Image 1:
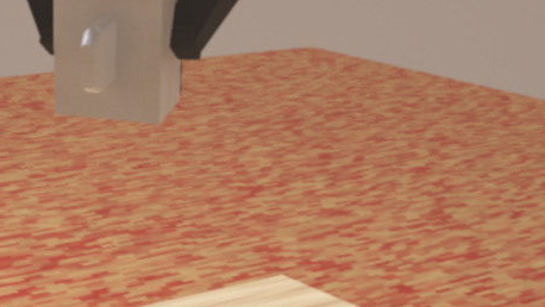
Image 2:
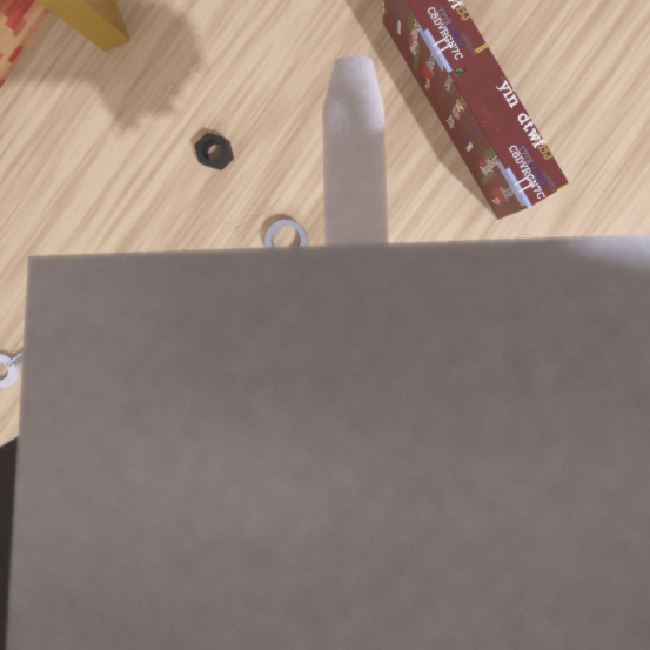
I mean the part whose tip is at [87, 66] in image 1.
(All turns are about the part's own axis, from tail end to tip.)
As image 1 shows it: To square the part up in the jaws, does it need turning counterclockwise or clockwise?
counterclockwise
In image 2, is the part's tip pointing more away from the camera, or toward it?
away
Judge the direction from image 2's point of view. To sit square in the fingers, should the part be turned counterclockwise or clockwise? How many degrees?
clockwise, 3°
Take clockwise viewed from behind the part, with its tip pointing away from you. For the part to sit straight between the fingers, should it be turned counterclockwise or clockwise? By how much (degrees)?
clockwise, 3°
